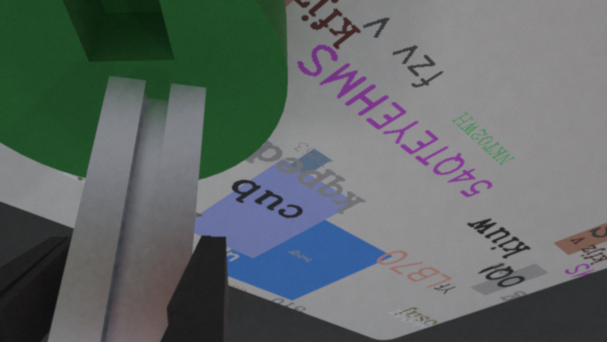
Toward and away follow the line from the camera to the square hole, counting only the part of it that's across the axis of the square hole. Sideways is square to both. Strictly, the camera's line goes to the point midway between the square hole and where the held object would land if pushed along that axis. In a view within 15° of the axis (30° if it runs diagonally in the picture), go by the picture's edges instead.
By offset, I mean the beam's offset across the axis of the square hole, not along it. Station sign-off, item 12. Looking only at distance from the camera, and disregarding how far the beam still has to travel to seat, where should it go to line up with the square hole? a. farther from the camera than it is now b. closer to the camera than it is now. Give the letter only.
b

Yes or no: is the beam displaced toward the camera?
No

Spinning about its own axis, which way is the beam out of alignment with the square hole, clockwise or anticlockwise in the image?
It's out clockwise.

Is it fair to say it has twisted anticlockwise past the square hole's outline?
No

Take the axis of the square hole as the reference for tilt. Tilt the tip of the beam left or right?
Right

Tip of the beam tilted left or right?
Left

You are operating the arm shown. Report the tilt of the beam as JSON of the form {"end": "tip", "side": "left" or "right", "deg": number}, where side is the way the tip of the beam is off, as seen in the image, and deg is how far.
{"end": "tip", "side": "left", "deg": 2}

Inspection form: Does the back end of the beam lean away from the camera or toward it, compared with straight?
The back end leans 3° away from the camera.

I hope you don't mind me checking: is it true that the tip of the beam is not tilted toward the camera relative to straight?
No

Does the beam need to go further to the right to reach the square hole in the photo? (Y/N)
N

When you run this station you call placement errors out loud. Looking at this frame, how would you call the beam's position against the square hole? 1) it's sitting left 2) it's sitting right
2

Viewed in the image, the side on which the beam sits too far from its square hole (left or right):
Right

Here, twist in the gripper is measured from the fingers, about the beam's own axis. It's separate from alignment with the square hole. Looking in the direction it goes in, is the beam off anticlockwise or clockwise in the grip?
clockwise

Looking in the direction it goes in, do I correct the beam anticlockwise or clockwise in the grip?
anticlockwise

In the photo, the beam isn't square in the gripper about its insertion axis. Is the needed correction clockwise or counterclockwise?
Counterclockwise
